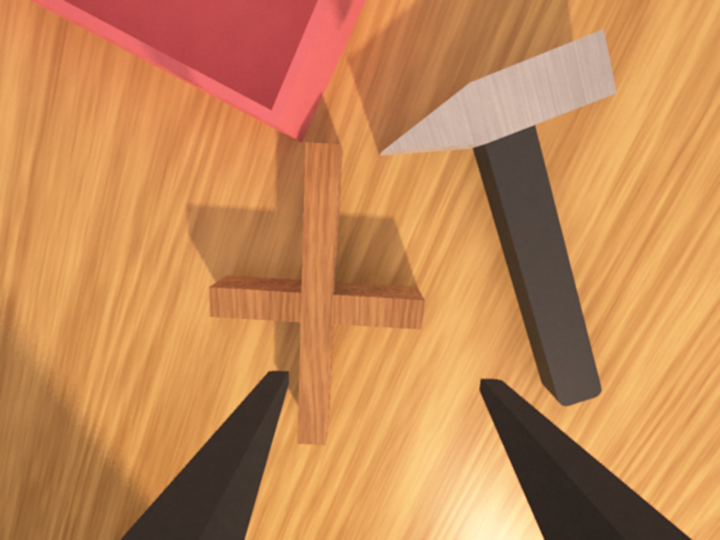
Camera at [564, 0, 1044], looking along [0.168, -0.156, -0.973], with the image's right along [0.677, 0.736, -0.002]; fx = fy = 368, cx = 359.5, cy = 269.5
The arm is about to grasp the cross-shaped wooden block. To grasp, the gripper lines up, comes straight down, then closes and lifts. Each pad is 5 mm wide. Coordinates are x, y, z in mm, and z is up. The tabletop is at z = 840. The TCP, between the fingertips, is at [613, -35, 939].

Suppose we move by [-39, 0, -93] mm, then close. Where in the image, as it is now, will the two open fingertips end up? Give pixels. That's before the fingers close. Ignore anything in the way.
[270, 240] and [380, 245]

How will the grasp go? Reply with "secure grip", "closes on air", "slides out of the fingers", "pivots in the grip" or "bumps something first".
secure grip

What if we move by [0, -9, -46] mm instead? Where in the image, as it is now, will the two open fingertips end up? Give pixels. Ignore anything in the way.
[295, 334] and [431, 339]

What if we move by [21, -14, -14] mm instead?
[310, 419] and [472, 425]

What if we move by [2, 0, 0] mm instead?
[293, 380] and [483, 387]

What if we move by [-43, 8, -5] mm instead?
[211, 257] and [409, 265]
